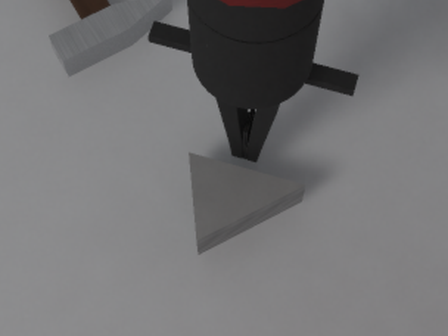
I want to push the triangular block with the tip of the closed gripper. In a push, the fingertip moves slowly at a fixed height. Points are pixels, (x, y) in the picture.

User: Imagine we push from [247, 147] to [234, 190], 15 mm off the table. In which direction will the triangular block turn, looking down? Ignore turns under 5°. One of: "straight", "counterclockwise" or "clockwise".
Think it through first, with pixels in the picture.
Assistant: In the picture, it goes mostly down.
The center of mass is at [230, 200].
The push's line passes through the center of mass.
Pushing down, through the center of mass, slides it with almost no turn.
Answer: straight
